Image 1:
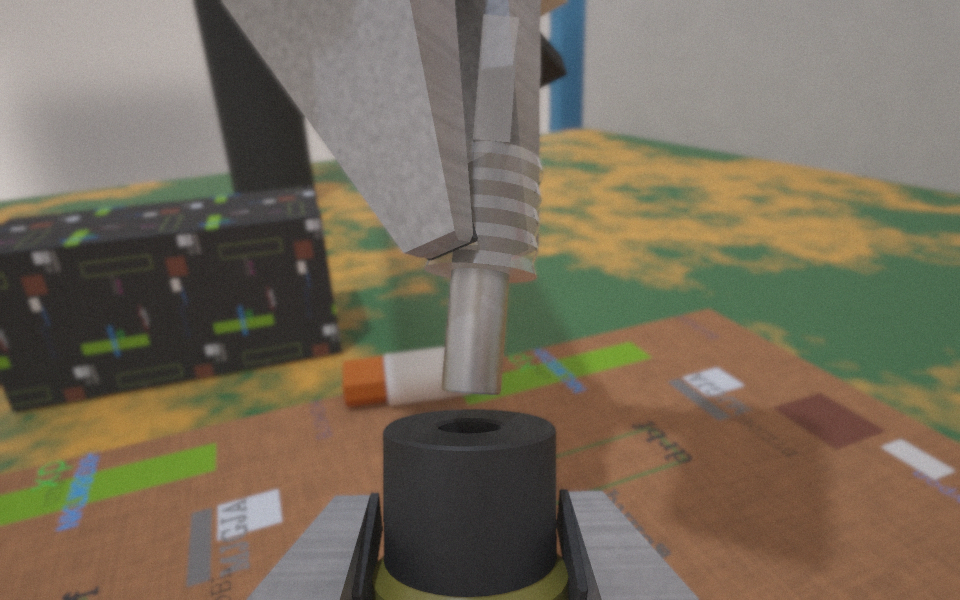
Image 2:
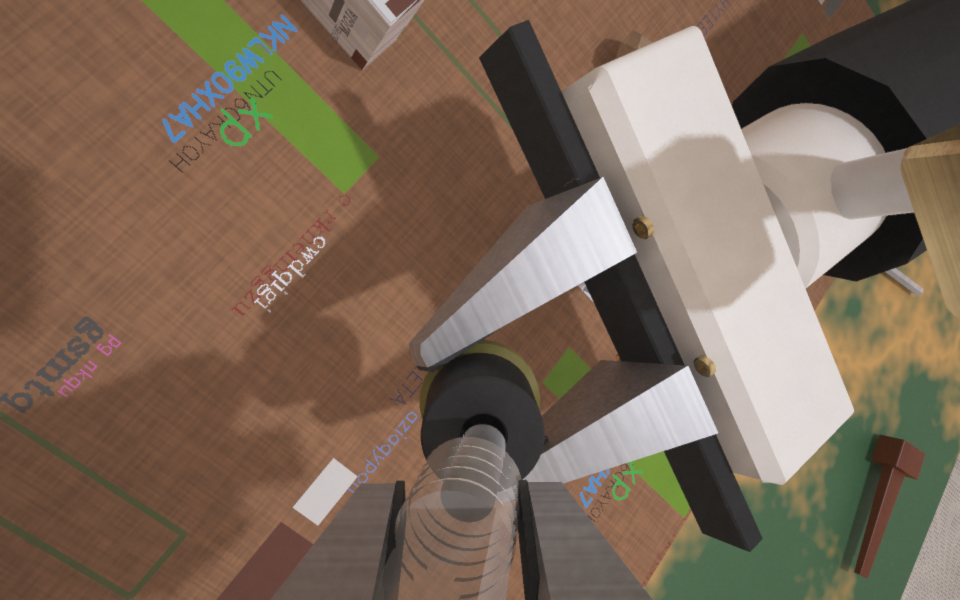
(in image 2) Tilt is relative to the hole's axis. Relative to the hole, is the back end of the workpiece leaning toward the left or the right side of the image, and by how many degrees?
Toward the left side, 9 degrees
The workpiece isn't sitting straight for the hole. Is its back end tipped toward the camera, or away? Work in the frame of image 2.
Toward
